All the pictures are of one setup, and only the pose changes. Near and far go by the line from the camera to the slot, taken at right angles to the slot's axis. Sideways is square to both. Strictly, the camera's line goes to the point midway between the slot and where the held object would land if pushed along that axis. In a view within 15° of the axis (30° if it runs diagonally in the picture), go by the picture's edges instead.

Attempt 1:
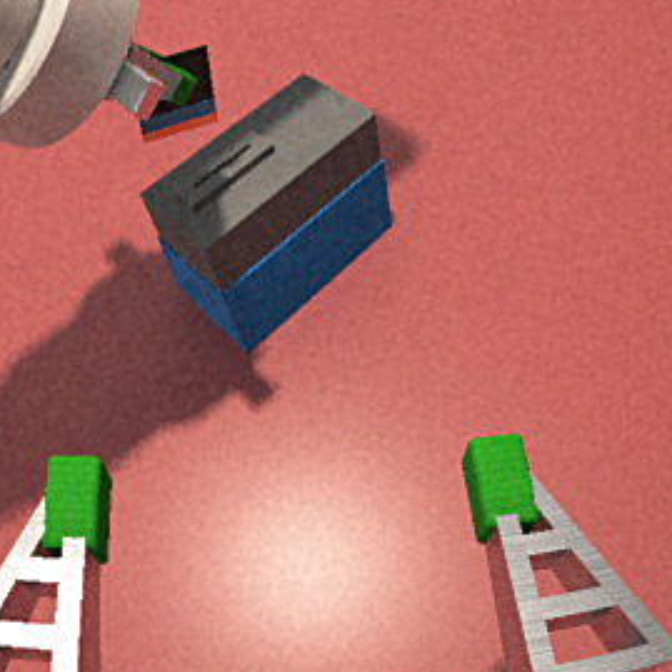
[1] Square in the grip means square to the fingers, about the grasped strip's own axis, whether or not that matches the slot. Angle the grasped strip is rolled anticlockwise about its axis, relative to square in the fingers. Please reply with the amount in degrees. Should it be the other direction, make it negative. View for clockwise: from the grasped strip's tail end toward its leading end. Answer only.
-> -20
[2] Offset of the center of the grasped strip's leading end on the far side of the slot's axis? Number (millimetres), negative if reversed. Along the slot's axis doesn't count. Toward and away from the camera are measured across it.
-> -4.0
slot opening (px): (221, 166)
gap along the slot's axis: 25.6 mm

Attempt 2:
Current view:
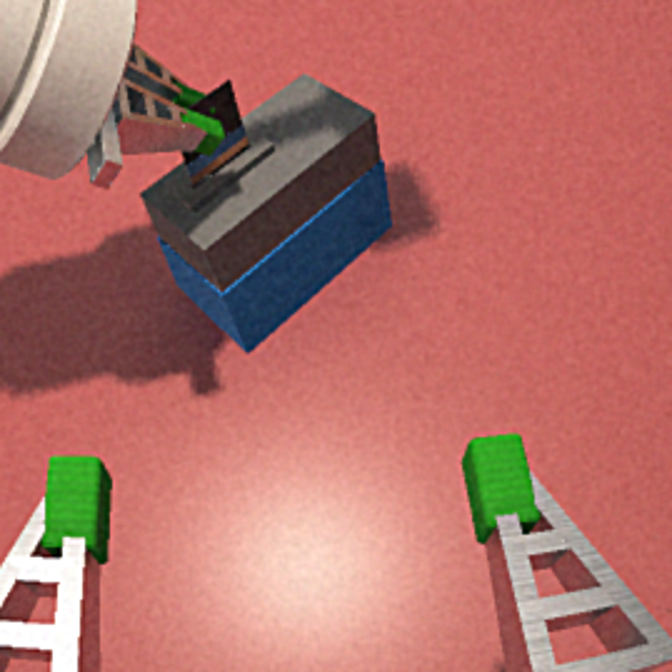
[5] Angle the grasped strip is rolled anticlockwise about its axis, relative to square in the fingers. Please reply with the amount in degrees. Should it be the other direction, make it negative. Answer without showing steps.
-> 26
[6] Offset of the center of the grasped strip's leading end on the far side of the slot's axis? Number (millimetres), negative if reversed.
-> 0.0
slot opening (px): (221, 166)
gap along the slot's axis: 1.4 mm

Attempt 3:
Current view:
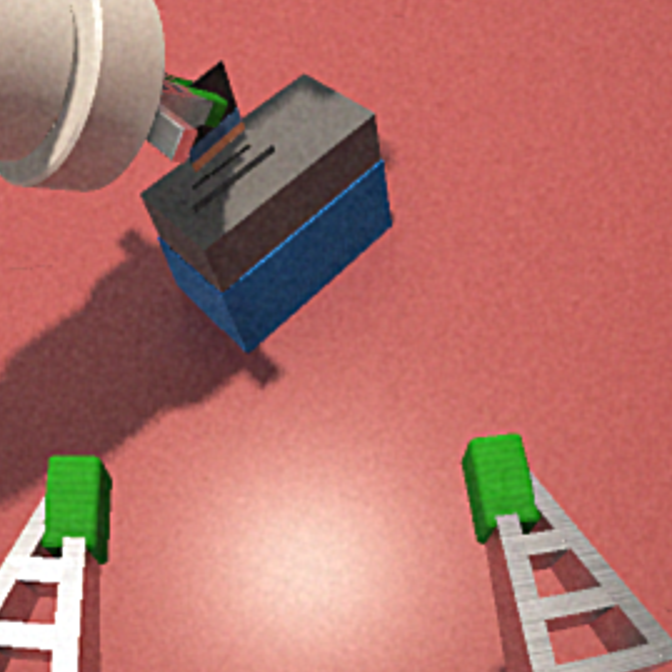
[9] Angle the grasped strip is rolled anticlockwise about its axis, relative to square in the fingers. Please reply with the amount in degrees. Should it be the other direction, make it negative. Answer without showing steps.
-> 8
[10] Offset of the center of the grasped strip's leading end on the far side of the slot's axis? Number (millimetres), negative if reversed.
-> 2.7
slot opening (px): (221, 166)
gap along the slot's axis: 5.5 mm

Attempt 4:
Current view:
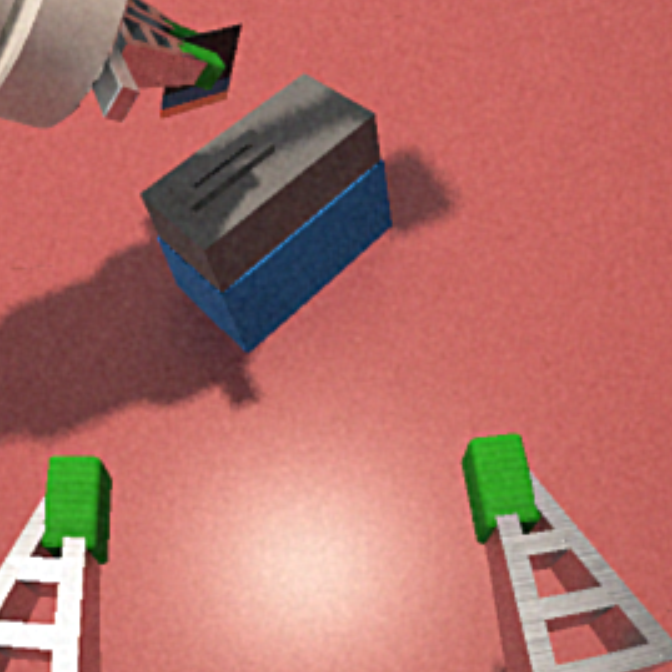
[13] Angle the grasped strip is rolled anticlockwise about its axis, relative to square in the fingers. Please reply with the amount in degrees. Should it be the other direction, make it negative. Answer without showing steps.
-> 13
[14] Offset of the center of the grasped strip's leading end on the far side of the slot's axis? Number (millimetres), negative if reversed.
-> -1.6
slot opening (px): (221, 166)
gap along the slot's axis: 31.5 mm

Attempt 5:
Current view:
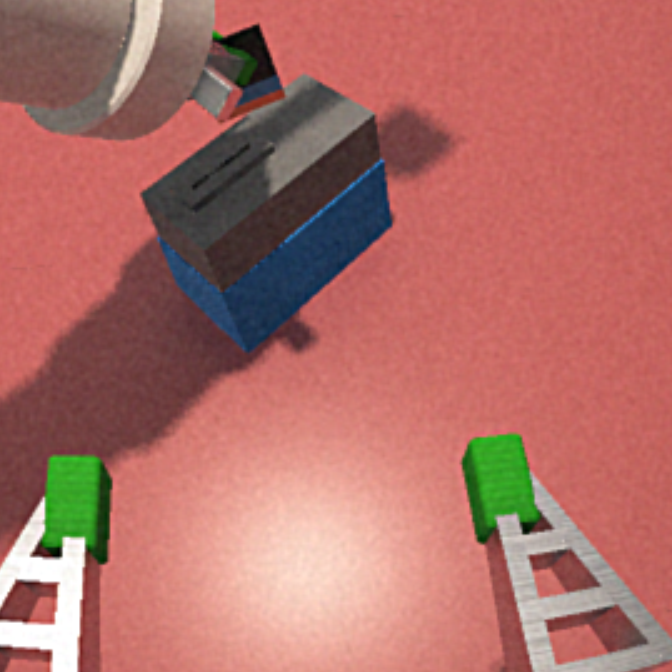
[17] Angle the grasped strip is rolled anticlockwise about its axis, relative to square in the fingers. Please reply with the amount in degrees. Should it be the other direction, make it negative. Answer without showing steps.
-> -27
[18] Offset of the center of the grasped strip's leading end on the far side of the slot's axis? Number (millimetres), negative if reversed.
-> 10.6
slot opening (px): (221, 166)
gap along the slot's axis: 12.7 mm

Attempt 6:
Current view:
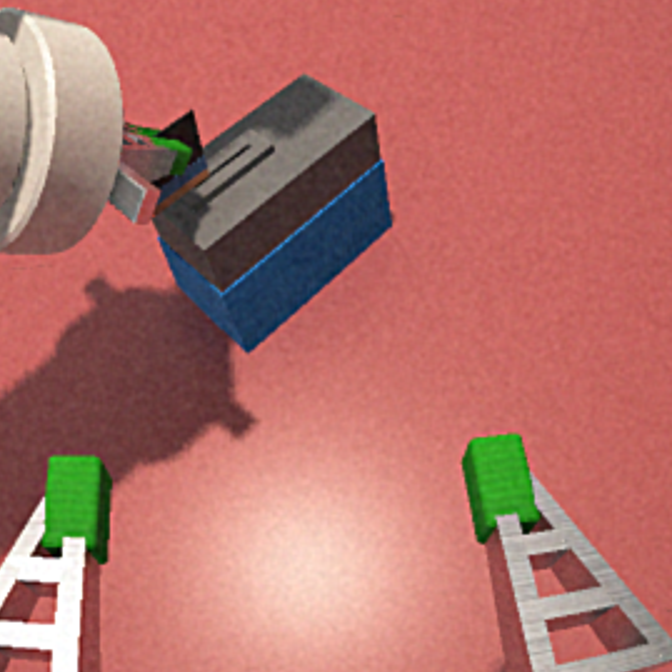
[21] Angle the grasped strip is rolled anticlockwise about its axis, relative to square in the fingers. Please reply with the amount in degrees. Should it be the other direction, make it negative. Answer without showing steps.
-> 0
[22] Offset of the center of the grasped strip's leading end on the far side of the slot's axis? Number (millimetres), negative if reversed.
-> -9.4
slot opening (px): (221, 166)
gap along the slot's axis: 2.2 mm

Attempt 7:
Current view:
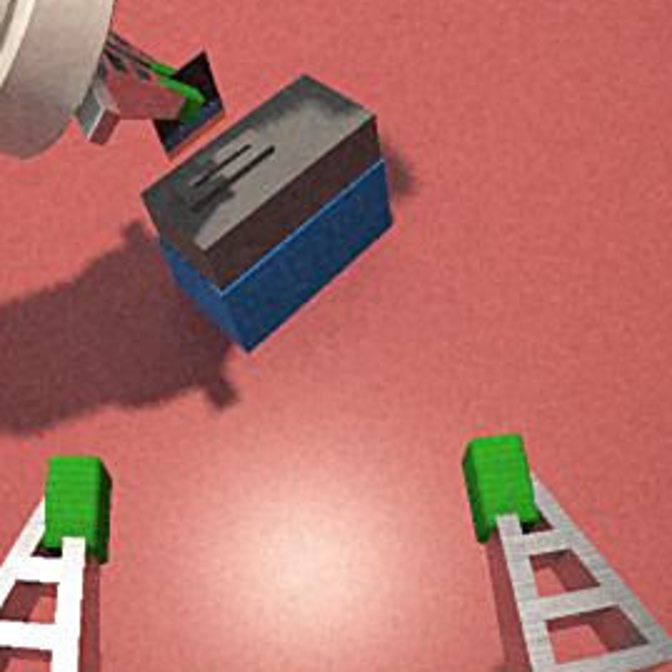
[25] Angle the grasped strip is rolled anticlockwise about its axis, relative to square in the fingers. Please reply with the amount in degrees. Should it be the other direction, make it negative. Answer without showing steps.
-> 15
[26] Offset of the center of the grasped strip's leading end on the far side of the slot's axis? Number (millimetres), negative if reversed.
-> -2.2
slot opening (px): (221, 166)
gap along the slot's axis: 18.6 mm

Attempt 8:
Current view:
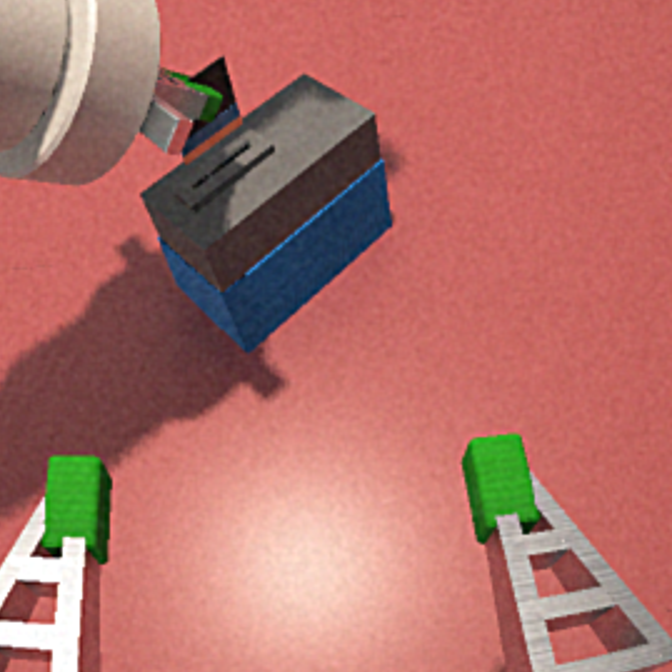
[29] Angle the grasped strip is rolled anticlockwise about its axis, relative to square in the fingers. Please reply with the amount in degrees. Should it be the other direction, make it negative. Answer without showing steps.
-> 0
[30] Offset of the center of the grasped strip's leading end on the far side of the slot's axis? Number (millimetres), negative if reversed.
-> 0.0
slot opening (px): (221, 166)
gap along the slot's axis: 11.8 mm
